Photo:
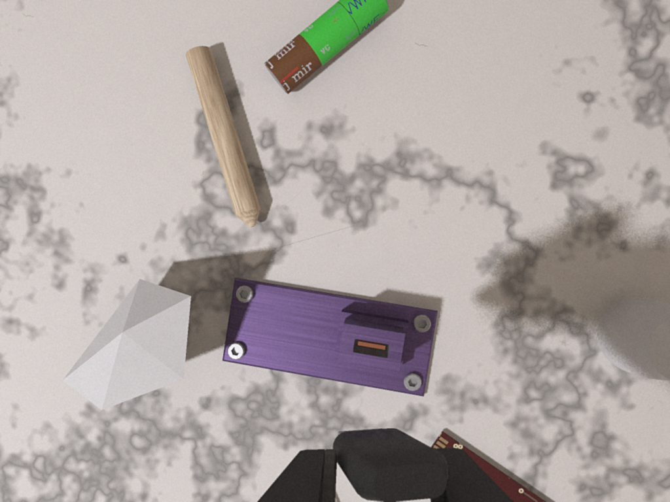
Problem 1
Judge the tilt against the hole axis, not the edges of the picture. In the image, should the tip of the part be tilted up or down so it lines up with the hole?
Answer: up
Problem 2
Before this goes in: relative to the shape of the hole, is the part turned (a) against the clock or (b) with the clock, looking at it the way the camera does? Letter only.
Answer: a
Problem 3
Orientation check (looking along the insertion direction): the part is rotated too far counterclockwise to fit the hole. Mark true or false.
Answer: True
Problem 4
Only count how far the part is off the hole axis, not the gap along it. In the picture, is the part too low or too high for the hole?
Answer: It's too low in the picture.
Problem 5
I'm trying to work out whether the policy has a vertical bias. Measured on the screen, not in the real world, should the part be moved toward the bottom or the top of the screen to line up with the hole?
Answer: Top
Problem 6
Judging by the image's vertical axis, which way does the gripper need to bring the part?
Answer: Up
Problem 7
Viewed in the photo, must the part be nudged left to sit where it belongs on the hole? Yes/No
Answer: No
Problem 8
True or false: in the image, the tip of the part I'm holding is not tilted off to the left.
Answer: False
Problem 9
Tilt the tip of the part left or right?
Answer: Right
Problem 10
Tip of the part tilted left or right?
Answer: Left
